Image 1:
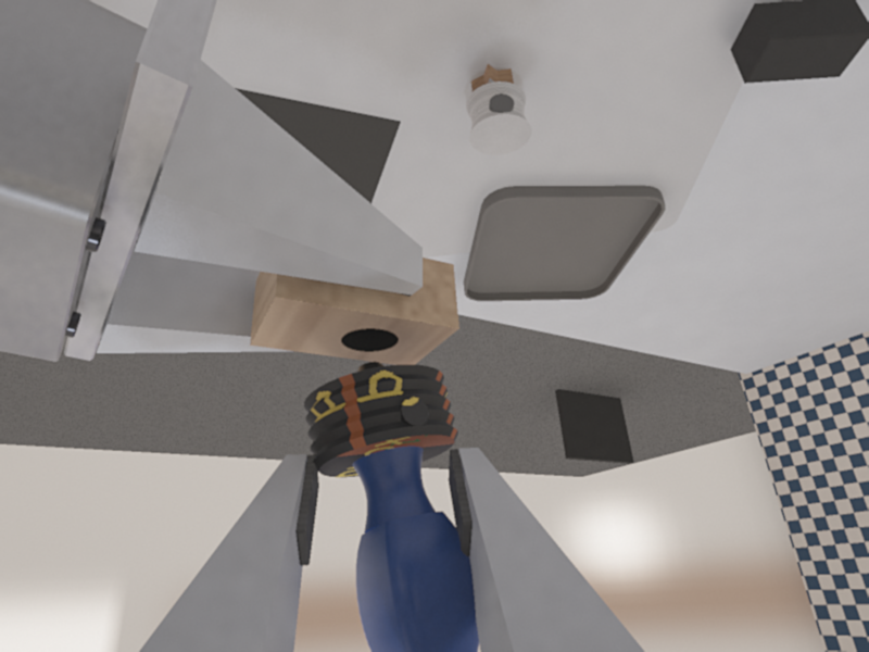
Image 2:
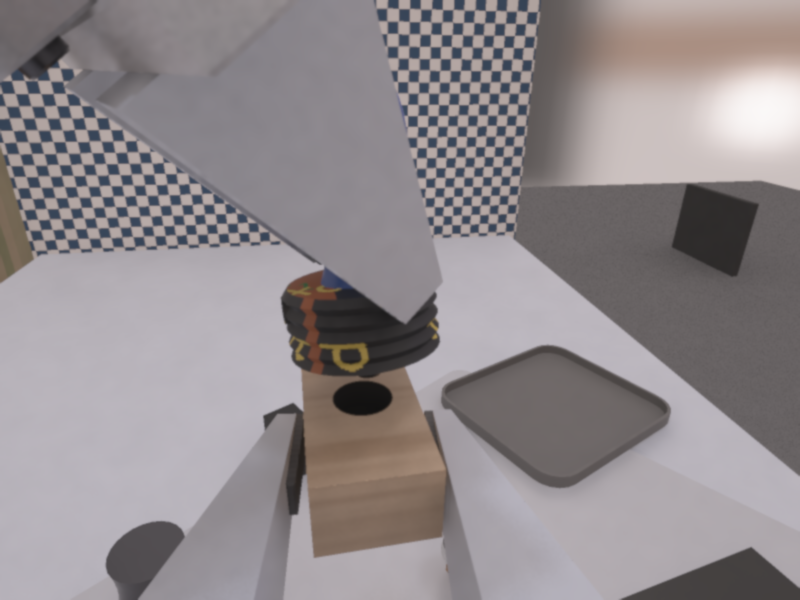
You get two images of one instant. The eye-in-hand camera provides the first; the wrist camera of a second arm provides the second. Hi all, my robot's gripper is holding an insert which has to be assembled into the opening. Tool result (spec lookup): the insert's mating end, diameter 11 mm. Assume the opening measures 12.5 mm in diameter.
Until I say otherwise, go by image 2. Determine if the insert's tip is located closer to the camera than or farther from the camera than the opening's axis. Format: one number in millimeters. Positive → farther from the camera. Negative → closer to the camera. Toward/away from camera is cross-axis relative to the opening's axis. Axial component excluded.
0.8
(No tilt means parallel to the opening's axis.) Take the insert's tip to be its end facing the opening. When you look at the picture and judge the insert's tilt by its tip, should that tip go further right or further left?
The tip should go further left.
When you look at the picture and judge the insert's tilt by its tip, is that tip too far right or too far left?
The tip is too far right.
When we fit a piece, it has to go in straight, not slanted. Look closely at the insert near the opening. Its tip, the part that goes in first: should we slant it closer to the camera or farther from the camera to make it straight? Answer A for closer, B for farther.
B
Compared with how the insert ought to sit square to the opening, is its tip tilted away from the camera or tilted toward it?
Toward it
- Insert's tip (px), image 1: (370, 366)
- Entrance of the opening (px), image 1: (369, 340)
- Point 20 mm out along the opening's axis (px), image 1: (370, 431)
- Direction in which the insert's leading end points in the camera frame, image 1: [-0.22, -0.88, 0.42]
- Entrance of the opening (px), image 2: (362, 397)
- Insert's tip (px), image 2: (369, 373)
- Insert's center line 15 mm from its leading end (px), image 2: (361, 303)
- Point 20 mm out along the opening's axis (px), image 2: (360, 310)
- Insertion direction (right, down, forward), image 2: [0.00, 0.91, 0.41]
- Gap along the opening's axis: 5.3 mm
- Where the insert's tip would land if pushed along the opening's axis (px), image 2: (369, 394)
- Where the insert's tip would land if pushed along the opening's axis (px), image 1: (369, 343)
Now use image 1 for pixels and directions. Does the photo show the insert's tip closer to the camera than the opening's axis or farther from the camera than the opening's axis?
Farther
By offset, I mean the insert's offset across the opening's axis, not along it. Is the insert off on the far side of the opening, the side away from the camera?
Yes
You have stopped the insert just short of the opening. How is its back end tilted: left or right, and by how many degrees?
Right, 10°
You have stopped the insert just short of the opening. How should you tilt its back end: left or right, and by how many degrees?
Left, 10°
